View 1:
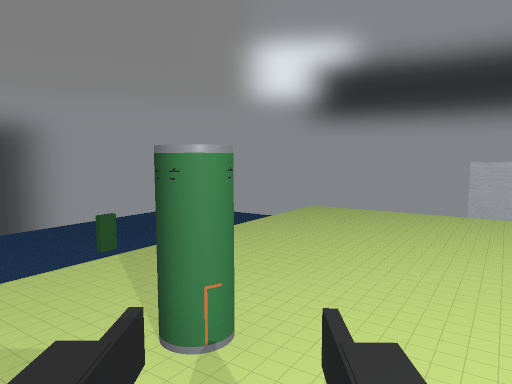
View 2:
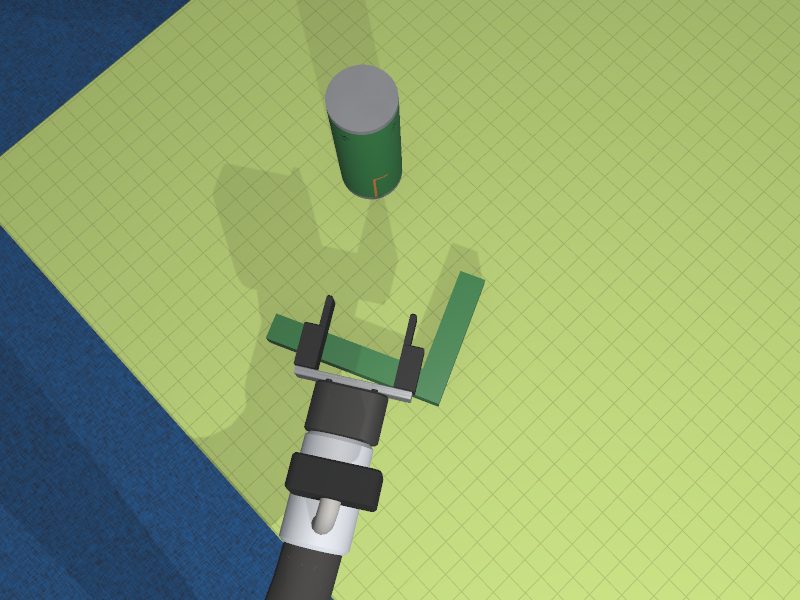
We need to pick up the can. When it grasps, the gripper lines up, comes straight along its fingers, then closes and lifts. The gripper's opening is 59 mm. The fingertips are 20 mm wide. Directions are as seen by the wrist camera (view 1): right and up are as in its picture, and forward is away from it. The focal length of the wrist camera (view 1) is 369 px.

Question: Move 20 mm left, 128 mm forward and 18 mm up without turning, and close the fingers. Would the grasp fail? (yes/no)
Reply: yes
